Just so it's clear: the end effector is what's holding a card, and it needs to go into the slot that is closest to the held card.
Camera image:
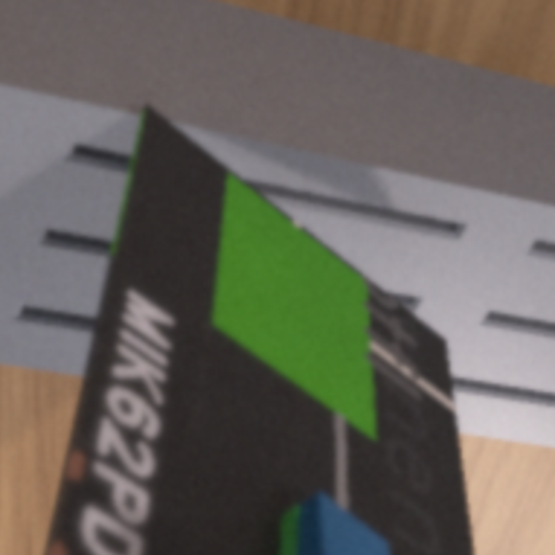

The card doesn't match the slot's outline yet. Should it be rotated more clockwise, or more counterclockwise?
It should be rotated more counterclockwise.

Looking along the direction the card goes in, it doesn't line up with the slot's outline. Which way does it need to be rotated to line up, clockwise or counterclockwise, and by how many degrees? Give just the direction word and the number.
counterclockwise 22

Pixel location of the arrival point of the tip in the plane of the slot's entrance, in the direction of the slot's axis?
(297, 207)

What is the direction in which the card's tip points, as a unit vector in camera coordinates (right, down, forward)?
[0.08, -0.62, 0.78]

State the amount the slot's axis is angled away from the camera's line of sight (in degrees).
39

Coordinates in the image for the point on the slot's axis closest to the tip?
(282, 216)

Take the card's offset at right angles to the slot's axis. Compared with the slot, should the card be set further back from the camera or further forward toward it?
Further forward

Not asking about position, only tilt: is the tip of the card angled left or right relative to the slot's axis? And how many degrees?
10 degrees right

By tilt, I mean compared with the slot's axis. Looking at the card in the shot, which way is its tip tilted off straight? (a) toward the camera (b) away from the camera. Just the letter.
b

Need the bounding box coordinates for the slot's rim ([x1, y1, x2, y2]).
[76, 147, 456, 235]

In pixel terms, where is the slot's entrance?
(275, 193)

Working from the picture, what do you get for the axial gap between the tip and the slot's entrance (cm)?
0.5

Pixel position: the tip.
(304, 230)
